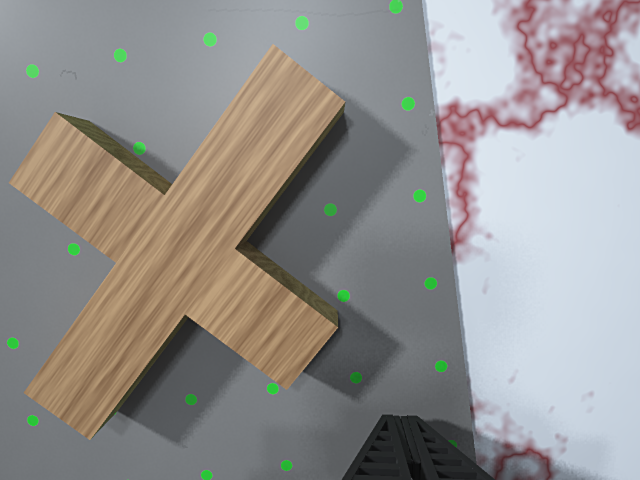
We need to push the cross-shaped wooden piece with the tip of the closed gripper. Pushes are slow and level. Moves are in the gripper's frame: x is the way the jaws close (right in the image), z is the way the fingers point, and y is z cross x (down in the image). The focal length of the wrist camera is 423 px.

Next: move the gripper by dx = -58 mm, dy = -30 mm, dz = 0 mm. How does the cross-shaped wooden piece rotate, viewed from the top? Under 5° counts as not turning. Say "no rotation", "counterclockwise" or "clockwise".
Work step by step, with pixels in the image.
The push goes from [399, 423] to [200, 317].
In the image, it goes mostly left.
The center of mass is at [185, 251].
The push's line passes below the center of mass.
Pushing left, below the center of mass, turns it clockwise.
Answer: clockwise

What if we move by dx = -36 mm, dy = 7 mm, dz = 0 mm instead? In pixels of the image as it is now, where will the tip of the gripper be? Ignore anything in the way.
[274, 440]
